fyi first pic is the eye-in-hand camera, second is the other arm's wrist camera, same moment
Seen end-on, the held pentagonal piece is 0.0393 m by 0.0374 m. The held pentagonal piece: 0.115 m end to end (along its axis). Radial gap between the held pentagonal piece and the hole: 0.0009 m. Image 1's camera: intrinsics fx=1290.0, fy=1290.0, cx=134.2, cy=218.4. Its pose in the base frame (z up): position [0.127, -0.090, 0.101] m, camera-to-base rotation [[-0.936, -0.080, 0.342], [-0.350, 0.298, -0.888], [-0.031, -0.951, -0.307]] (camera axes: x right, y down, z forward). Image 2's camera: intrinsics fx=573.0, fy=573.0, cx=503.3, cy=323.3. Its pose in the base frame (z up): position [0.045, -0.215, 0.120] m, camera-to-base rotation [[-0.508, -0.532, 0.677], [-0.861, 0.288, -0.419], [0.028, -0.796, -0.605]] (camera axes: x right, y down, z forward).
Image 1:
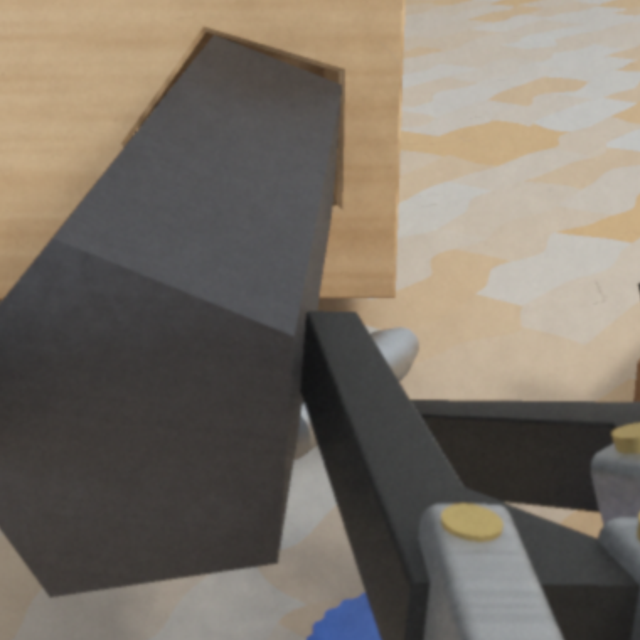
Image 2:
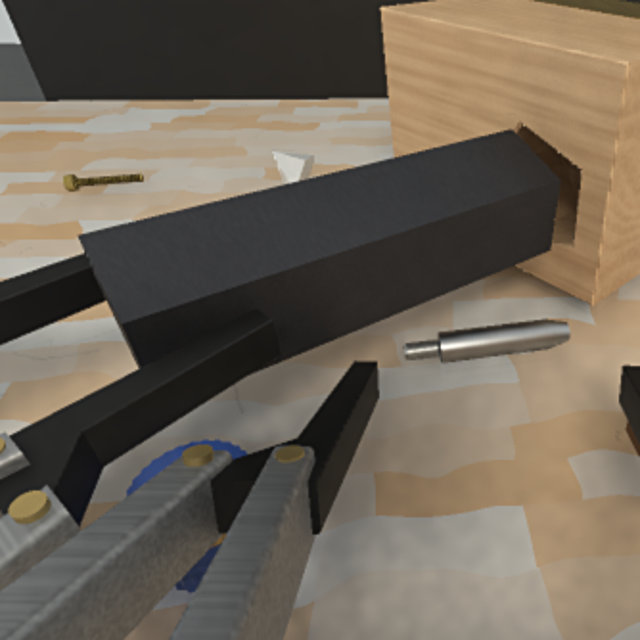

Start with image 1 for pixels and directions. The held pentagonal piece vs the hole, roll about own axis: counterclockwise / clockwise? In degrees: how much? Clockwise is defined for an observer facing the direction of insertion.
Clockwise, 3°
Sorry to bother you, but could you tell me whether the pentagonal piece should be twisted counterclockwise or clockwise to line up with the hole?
Counterclockwise
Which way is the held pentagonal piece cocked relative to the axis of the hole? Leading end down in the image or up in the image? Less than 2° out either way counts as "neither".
neither
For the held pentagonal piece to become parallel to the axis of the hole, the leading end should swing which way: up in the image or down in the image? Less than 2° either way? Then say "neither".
neither
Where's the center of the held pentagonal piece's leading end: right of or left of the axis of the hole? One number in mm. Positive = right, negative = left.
0.0
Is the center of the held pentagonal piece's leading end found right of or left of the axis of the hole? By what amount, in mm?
0.0 mm
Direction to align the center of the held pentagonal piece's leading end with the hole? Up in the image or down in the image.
Down
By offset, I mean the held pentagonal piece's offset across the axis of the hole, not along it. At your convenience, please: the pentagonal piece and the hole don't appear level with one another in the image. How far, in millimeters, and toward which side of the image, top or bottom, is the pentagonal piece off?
Toward the top, 1.3 mm
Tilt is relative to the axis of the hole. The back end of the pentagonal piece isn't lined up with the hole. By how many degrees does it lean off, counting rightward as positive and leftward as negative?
-7°
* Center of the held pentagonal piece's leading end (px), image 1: (244,144)
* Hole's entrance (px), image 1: (243,142)
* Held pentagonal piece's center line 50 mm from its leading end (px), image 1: (206,229)
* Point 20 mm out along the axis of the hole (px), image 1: (244,171)
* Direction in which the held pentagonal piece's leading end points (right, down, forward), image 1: [0.19, -0.30, 0.94]
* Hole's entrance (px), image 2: (532,192)
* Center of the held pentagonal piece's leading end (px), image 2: (519,195)
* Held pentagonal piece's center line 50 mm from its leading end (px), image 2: (384,239)
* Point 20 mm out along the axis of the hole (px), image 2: (490,211)
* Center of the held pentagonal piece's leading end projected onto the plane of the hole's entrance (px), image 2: (533,189)
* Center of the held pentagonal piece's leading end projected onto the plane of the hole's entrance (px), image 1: (243,135)
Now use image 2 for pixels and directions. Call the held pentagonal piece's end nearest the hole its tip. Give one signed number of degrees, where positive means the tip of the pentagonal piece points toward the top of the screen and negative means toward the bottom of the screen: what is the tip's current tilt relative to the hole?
-4
